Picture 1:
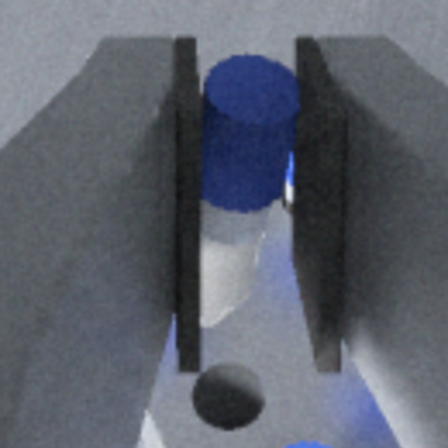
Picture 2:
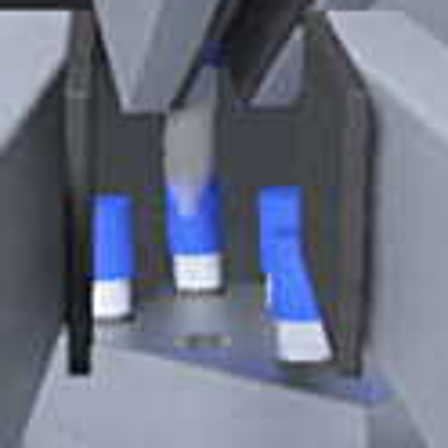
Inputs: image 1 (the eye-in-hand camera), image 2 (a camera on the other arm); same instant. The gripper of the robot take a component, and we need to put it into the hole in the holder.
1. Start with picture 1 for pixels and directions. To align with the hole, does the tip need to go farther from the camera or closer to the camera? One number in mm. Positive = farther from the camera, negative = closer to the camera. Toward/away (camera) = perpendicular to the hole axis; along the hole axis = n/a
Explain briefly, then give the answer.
Picture 1: tip at [208, 320], hole at [228, 396]
Picture 2: tip at [186, 216], hole at [201, 341]
Let g be the gap along the axis, d the offset away from picture 1's camera, and s the offset to the right in picture 1
s ≈ -1.9 mm
In picture 1 it looks 8.8 mm out along the axis: 0.45 g + 0.89 d + 0.01 s = 8.8
In picture 2 it looks 20.4 mm out along the axis: 0.96 g + 0.25 d + 0.11 s = 20.4
Solving: g = 21.8 mm, d = -1.1 mm
Answer: +1.1

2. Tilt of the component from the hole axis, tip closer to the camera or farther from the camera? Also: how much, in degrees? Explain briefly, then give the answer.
Tip at [208, 320]
30 mm back along its center line: [243, 142]
If it were straight, that would be at [197, 176]
The difference has a component of 34.8 px farther from the camera
At about 7.99 px/mm, that's 34.8 / 7.99 = 4.4 mm
Its tail end leans asin(4.4 / 30) = 8° that way, so its tip points closer to the camera
Answer: 8° closer

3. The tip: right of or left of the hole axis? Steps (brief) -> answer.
Tip at [208, 320], hole at [228, 396]
Gap along the axis ≈ 21.6 mm
Pushed straight in, it lands at [214, 403]
Its miss has a component of 15.2 px left
Scale that way ≈ 7.82 px/mm
Offset = 15.2 / 7.82 = 1.9 mm
Answer: left

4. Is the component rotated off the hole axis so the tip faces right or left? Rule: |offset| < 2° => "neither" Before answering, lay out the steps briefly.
Tip at [208, 320]
30 mm back along its center line: [243, 142]
If it were straight, that would be at [197, 176]
The difference has a component of 48.4 px right
At about 9.74 px/mm, that's 48.4 / 9.74 = 5.0 mm
Its tail end leans asin(5.0 / 30) = 10° that way, so its tip points left
Answer: left

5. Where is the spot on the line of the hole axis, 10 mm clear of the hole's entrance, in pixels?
[226, 359]

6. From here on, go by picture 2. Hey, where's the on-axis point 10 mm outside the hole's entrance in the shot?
[198, 282]

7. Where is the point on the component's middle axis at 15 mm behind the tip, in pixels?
[190, 125]

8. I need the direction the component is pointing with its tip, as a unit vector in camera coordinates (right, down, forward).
[-0.04, 1.00, -0.07]

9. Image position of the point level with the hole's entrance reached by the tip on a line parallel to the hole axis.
[193, 344]

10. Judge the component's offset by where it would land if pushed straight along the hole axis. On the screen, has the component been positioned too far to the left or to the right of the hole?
It has been positioned too far to the left.

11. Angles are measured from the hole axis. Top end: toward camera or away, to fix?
toward

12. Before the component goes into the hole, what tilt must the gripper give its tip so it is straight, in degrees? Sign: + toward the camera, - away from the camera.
-12°
